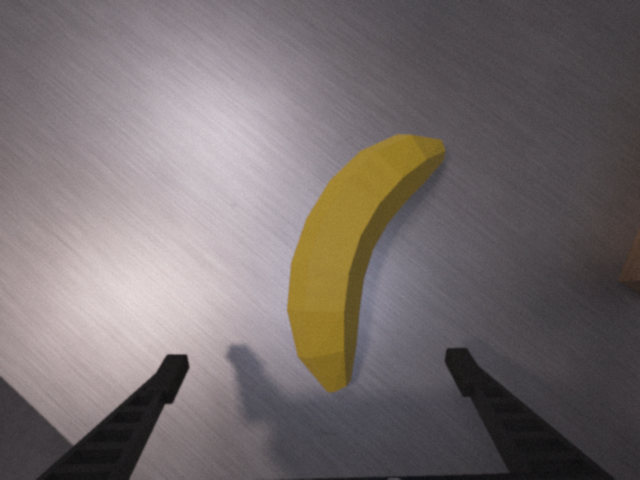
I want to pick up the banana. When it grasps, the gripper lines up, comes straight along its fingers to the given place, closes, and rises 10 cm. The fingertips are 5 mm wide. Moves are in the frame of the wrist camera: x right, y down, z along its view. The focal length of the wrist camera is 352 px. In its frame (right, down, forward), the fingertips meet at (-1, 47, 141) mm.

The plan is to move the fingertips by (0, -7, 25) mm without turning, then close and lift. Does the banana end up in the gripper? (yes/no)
yes

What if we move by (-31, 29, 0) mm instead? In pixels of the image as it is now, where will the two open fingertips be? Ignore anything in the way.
(111, 433) and (367, 427)

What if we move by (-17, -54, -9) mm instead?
(134, 223) and (408, 218)
